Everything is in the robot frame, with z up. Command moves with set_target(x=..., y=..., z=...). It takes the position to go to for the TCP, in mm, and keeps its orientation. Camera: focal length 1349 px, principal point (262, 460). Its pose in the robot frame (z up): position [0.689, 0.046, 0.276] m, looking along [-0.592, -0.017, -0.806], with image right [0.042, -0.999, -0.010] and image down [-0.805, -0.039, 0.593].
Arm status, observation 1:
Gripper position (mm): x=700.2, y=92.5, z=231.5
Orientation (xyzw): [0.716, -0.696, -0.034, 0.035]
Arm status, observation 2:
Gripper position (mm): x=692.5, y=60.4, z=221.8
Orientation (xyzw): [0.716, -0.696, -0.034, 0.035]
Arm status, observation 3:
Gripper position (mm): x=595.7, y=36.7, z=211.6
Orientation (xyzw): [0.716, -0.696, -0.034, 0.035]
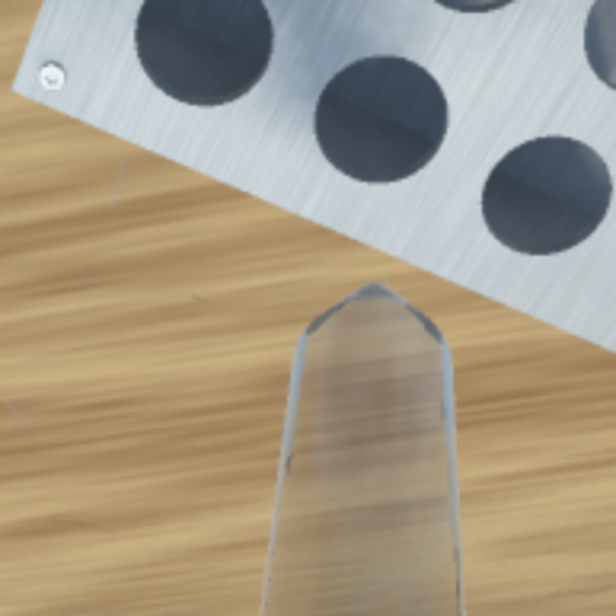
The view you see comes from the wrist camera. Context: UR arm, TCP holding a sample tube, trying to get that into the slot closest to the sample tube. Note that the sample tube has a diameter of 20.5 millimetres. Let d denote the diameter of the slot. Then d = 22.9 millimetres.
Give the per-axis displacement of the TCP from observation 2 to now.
x=-96.8, y=-23.7, z=-10.2

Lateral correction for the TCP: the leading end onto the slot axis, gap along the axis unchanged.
set_target(x=599.4, y=32.8, z=211.6)
